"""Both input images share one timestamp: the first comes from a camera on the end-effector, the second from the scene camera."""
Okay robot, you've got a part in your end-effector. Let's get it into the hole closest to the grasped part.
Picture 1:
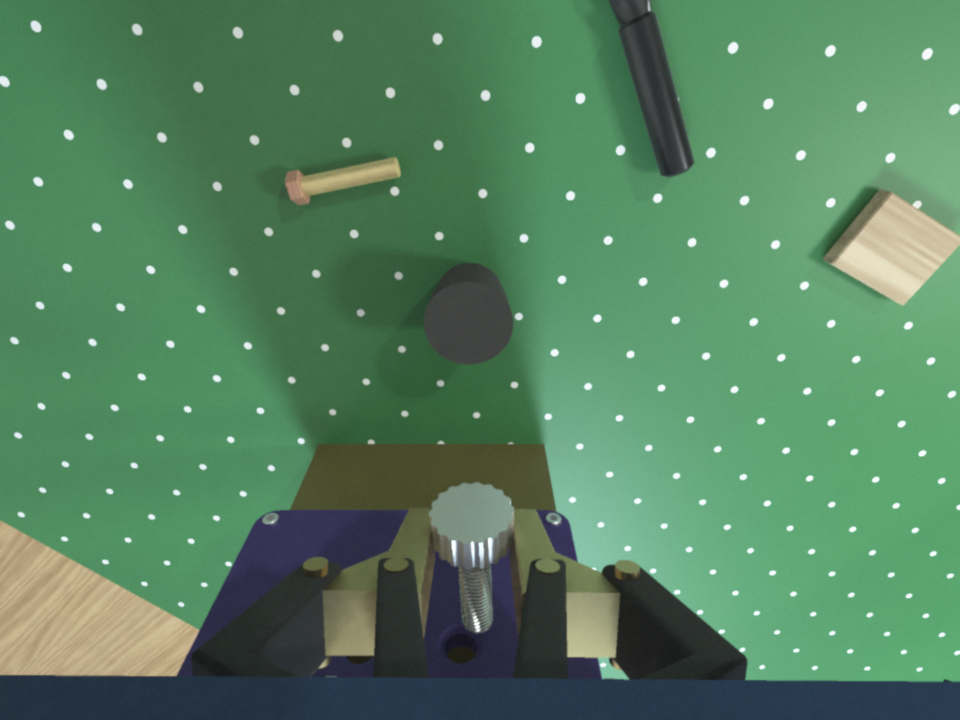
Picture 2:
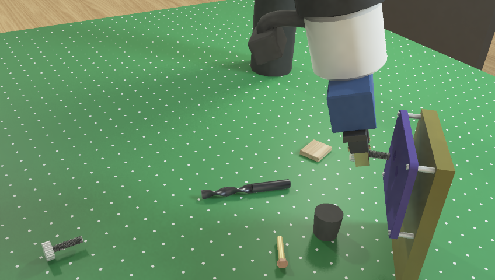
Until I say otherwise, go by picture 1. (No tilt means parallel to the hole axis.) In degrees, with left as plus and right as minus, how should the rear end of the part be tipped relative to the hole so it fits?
-2°
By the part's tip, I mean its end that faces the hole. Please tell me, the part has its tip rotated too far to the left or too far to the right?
Too far to the right.
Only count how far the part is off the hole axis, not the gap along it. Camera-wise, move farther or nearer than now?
Nearer
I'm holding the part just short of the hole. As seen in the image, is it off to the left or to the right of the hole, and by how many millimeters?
To the right, 4 mm
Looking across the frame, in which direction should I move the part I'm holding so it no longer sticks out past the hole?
To the left.
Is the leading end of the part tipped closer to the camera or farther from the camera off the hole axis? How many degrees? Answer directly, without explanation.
1° farther
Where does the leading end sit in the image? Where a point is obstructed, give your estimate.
(477, 620)
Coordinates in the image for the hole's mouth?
(460, 643)
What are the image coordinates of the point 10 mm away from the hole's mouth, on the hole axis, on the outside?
(460, 617)
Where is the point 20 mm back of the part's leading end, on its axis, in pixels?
(474, 566)
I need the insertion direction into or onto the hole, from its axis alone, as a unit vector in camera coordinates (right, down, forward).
[0.00, 0.89, 0.46]
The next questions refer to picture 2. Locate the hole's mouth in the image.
(394, 156)
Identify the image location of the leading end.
(389, 156)
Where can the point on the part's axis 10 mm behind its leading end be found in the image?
(379, 155)
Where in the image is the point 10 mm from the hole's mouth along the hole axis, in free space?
(384, 154)
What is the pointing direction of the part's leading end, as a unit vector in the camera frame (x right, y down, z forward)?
[0.99, 0.13, -0.08]
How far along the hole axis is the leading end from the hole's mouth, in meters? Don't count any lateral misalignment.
0.004 m
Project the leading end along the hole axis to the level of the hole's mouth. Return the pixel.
(393, 157)
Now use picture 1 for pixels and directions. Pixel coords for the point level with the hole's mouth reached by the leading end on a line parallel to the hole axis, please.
(477, 630)
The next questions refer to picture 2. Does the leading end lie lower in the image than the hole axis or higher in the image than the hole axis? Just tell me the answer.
lower
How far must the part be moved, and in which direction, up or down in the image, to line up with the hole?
1 mm up
